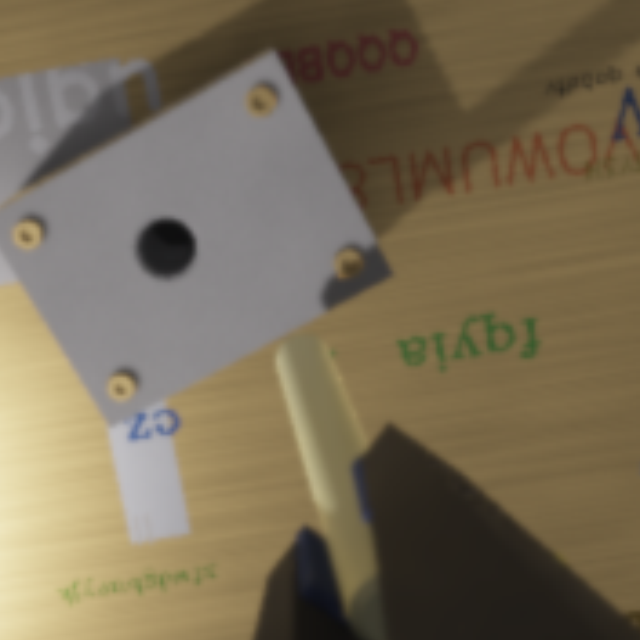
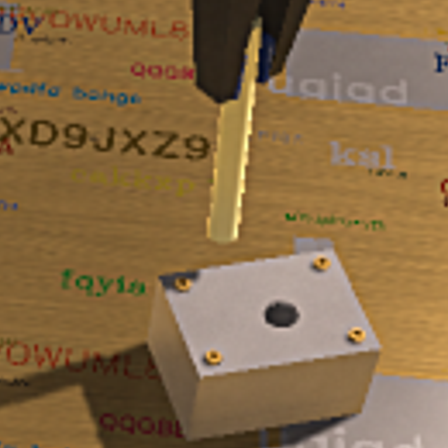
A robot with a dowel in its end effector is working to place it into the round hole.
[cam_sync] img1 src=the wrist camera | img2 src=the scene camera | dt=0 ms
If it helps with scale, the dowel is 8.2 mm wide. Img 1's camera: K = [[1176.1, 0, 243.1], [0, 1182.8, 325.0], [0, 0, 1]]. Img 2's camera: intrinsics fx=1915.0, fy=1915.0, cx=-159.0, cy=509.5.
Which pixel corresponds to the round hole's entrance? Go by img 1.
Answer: (167, 247)
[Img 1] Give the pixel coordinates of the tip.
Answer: (302, 357)
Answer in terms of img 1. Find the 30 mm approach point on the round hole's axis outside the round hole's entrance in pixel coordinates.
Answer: (152, 290)
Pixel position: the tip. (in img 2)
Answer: (222, 236)
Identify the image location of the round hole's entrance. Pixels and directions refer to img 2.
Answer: (280, 314)
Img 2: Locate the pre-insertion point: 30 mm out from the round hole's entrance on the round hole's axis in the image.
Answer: (299, 238)
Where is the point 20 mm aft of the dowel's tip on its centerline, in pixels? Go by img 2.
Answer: (228, 180)
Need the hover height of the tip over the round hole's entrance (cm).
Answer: 1.04
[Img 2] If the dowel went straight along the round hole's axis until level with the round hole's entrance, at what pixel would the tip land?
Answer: (216, 261)
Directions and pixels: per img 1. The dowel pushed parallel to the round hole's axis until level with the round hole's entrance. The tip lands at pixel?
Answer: (299, 339)
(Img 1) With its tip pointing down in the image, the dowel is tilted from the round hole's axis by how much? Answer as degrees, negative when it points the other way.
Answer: -3
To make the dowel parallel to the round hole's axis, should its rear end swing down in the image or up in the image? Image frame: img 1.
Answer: up
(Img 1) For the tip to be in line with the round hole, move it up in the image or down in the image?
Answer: up
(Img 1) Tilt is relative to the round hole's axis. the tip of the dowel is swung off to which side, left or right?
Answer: left
